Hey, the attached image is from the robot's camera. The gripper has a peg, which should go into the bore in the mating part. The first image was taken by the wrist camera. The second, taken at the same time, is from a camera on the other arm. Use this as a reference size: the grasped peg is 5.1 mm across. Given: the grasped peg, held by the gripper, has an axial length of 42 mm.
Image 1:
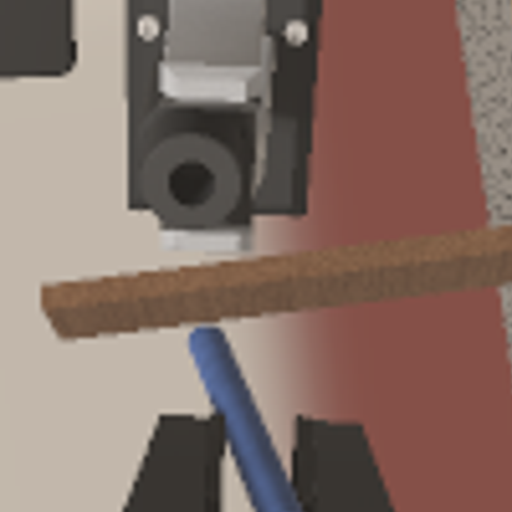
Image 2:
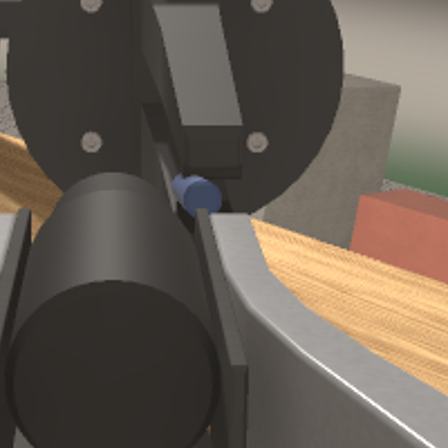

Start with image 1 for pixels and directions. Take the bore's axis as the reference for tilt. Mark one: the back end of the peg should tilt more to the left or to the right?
left
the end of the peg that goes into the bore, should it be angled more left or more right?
right
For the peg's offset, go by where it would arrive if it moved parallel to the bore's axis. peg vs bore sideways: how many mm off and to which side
4 mm, right
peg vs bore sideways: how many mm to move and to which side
4 mm, left
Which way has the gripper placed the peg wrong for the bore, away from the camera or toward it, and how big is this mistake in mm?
Away from the camera, 12 mm.
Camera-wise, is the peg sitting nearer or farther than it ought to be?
farther
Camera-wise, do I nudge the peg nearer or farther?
nearer
